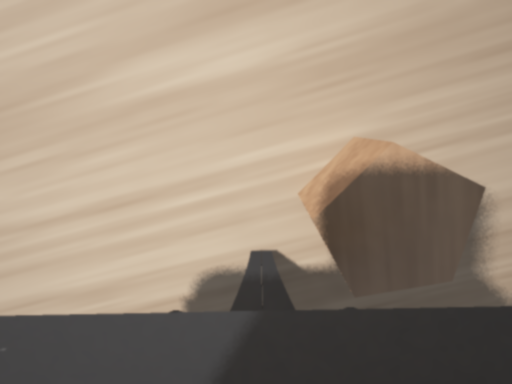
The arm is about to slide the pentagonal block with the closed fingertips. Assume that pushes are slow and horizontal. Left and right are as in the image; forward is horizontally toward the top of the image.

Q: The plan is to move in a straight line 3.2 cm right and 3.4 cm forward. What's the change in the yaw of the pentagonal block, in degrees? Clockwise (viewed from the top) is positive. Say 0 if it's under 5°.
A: 34

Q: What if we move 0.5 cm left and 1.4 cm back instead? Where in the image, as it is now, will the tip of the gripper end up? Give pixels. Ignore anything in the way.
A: (250, 284)
